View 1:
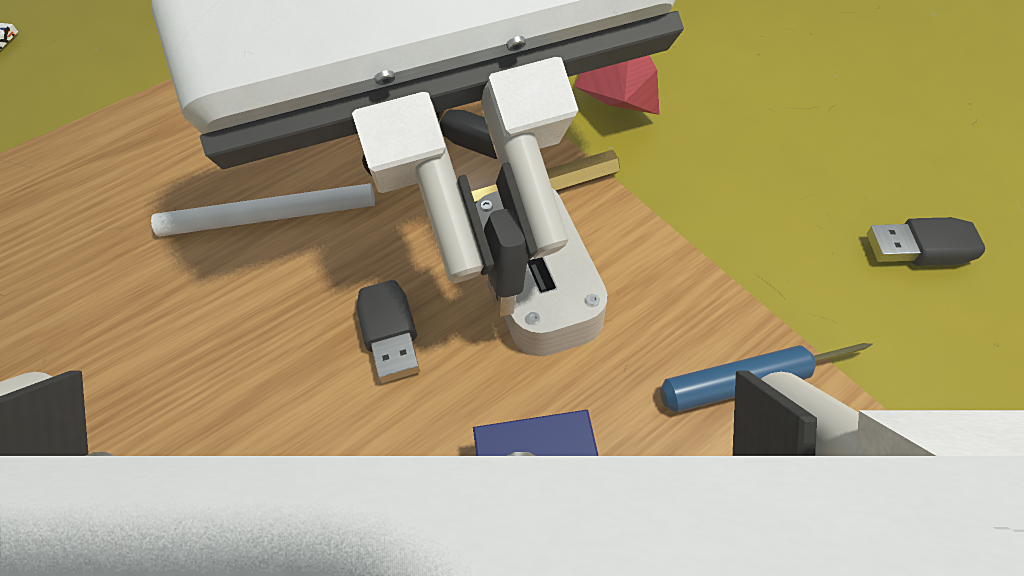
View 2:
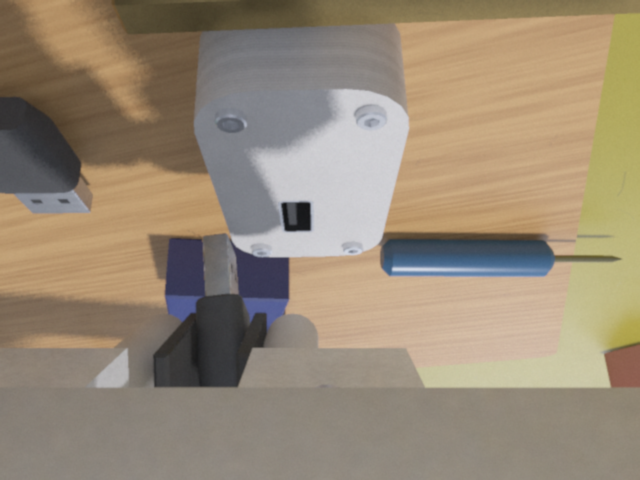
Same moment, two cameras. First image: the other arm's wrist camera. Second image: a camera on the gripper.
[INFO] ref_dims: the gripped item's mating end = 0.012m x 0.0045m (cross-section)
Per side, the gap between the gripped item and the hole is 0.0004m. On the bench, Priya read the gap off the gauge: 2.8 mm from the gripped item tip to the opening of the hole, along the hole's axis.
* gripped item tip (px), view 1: [500, 299]
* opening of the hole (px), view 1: [541, 274]
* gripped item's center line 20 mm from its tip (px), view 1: [504, 256]
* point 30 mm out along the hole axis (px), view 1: [541, 209]
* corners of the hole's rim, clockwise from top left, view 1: [526, 261], [542, 256], [556, 288], [540, 293]
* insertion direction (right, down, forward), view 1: [0.03, 0.56, 0.83]
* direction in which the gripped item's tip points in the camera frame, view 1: [-0.06, 0.58, 0.81]
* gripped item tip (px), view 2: [219, 246]
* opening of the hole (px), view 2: [296, 217]
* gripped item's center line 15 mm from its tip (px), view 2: [224, 323]
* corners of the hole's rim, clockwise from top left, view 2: [280, 201], [310, 201], [311, 231], [284, 231]
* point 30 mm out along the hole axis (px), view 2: [298, 385]
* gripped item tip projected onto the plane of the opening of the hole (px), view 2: [220, 232]
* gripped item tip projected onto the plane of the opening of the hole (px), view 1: [501, 304]
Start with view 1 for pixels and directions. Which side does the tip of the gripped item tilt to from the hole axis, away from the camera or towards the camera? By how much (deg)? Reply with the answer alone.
1 deg towards
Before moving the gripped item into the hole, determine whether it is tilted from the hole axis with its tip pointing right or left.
left
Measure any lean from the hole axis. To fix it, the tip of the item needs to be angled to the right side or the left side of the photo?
It needs to be angled to the right side.
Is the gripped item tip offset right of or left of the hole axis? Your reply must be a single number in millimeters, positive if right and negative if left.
-12
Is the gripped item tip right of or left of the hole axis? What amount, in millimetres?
12 mm left
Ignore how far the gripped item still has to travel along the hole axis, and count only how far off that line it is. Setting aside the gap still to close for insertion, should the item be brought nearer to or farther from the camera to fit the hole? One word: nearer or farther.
farther
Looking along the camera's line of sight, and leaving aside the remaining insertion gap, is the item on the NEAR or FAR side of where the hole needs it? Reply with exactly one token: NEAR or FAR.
NEAR
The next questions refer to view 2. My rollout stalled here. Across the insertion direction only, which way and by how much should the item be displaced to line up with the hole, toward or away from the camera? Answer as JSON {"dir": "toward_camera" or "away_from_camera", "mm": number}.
{"dir": "toward_camera", "mm": 8}
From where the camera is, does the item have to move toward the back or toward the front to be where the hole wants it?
front
